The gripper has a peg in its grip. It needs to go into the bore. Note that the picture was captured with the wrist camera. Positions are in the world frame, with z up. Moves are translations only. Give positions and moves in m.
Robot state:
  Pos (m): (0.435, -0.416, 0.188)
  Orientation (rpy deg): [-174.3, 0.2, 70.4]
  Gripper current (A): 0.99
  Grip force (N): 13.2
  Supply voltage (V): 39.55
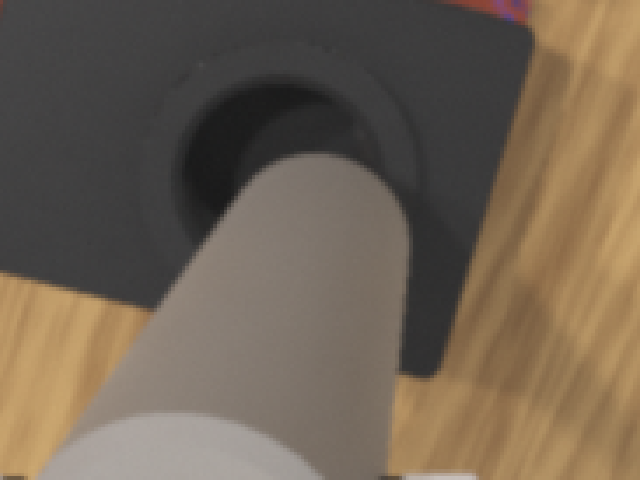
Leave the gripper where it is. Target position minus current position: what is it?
(0.000, 0.000, 0.000)
